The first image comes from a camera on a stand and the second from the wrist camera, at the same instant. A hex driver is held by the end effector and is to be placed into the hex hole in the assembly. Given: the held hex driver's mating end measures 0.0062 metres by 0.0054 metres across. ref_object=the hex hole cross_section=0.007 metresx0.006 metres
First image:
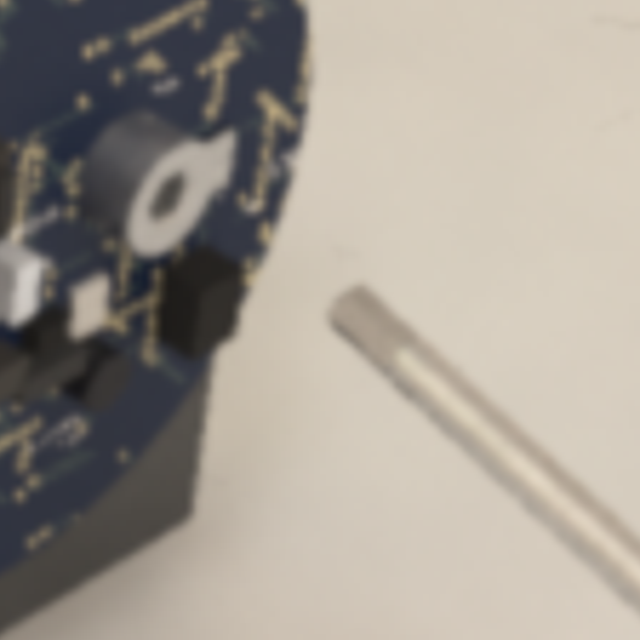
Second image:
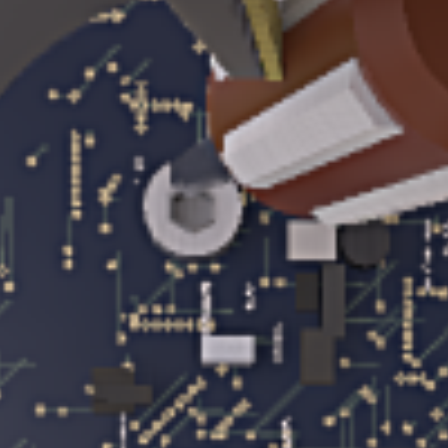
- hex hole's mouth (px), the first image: [172, 199]
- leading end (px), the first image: [345, 303]
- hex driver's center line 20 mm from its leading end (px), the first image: [467, 416]
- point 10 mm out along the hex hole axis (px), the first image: [236, 238]
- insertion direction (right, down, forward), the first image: [-0.67, -0.43, 0.60]
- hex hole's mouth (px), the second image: [192, 206]
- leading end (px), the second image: [189, 175]
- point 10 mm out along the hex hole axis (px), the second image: [191, 195]
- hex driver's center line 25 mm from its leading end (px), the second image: [218, 159]
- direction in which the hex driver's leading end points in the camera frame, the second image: [-0.27, -0.14, 0.95]
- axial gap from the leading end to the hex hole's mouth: 26.2 mm
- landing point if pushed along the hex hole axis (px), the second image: [192, 206]
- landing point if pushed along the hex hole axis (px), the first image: [172, 199]

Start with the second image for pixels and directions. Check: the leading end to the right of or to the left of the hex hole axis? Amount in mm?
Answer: 0.0 mm

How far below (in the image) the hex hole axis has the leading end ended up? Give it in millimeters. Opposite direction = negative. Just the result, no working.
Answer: 0.0

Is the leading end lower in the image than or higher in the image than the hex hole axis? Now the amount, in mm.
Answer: 0.0 mm

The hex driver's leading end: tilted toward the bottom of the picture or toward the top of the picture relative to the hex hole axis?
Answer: up

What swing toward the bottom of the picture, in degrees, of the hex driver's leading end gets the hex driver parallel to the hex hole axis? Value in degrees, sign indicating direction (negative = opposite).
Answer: 5
